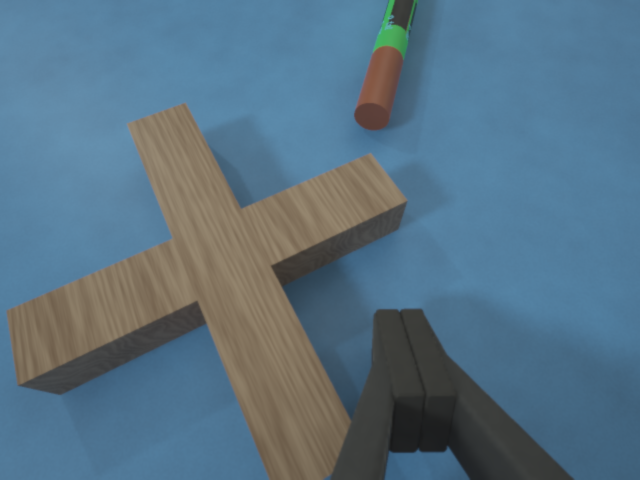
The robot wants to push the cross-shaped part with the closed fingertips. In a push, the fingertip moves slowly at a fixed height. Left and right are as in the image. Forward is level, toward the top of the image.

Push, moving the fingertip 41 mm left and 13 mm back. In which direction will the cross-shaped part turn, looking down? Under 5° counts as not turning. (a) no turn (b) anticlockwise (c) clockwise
c

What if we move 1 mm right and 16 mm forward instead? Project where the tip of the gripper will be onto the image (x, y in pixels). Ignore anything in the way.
(395, 286)

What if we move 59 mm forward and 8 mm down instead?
(380, 196)

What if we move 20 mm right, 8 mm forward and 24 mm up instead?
(482, 281)

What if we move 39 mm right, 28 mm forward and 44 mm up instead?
(569, 178)
